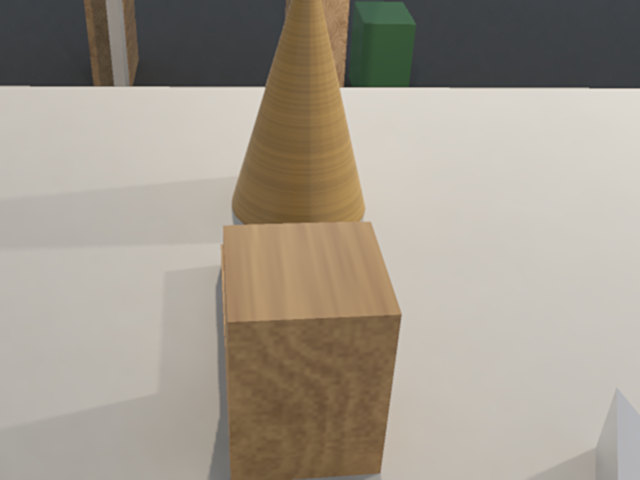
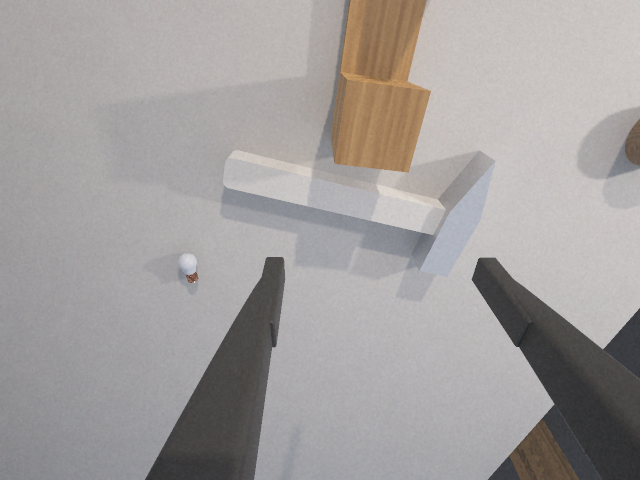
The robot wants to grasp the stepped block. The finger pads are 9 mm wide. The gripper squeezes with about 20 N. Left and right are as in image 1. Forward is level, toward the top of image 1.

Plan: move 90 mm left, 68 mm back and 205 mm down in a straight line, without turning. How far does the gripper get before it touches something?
About 191 mm
